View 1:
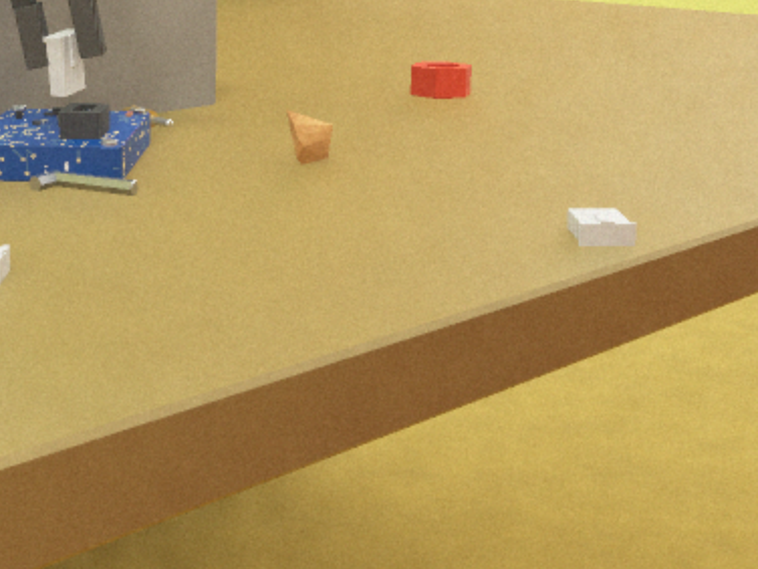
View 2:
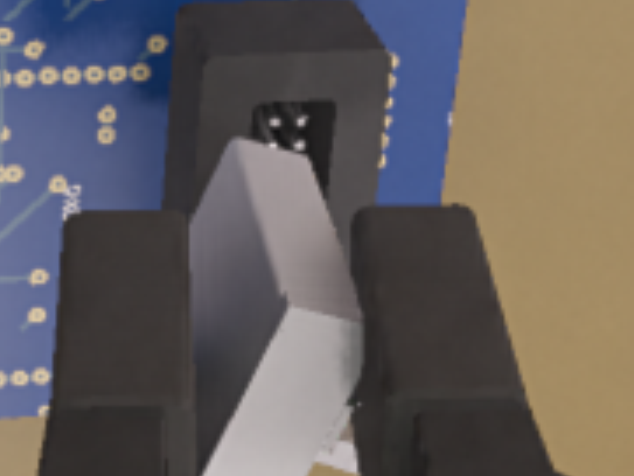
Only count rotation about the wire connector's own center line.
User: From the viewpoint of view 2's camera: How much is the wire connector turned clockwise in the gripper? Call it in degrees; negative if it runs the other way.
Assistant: 23.0

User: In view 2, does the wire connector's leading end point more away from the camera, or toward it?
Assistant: Away

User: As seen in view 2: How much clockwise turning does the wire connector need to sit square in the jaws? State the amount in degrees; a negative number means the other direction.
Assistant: -23.0
